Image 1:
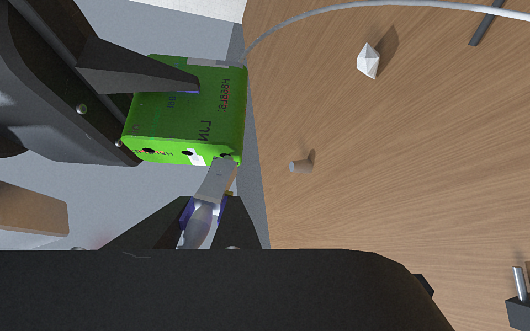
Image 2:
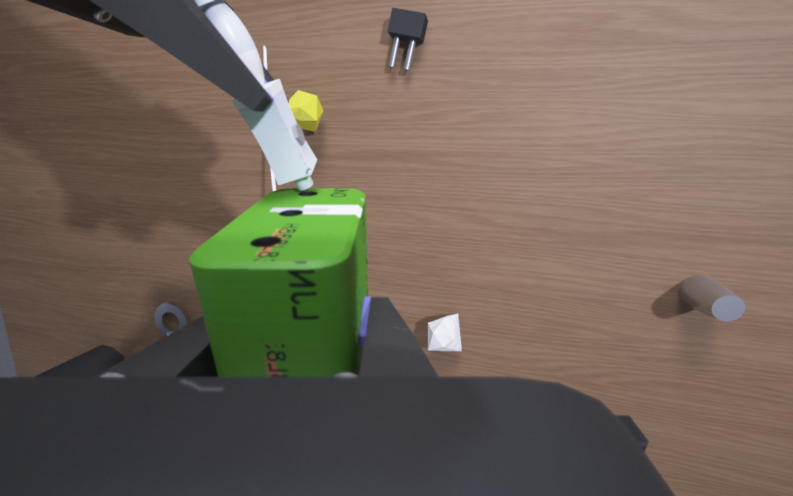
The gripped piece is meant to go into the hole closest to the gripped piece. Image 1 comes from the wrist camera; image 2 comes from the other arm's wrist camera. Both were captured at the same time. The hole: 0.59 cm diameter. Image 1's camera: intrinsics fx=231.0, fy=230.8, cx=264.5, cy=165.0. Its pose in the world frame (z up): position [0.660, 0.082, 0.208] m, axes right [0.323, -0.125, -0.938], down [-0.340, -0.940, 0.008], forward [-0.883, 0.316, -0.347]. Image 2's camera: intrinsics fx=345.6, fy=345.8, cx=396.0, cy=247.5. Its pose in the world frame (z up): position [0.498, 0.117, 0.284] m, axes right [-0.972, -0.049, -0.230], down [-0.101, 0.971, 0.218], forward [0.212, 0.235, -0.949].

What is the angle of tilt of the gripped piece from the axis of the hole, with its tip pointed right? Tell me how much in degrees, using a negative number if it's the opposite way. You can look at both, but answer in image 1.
13.7
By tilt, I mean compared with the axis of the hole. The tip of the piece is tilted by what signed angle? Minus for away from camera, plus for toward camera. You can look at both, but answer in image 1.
-16.9°
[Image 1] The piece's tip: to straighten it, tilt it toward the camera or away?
Toward, by 16.9°.
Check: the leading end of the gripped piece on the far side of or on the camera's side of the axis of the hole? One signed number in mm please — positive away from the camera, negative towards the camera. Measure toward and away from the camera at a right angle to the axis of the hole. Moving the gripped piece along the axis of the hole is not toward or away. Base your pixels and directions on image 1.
-1.2
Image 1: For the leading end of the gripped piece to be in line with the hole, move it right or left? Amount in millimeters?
1.9 mm left
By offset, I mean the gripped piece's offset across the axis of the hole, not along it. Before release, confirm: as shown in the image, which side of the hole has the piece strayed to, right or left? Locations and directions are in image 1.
Right
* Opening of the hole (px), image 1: [225, 155]
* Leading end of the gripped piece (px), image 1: [228, 158]
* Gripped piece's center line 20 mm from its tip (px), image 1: [214, 189]
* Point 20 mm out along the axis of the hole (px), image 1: [221, 193]
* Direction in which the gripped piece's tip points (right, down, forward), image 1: [0.22, -0.73, 0.64]
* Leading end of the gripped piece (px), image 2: [305, 186]
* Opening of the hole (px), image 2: [308, 193]
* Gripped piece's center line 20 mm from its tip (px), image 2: [274, 123]
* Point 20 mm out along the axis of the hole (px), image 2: [301, 125]
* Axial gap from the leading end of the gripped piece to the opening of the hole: 1.8 mm
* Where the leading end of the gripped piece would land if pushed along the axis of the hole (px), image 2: [306, 192]
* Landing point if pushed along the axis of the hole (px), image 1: [229, 155]
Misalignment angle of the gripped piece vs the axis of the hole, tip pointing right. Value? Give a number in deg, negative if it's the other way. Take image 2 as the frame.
20.4
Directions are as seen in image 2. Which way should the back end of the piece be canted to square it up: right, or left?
It should be canted right.
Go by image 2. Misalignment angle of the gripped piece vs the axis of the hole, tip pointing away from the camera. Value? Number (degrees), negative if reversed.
7.6
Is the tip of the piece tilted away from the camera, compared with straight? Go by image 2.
Yes
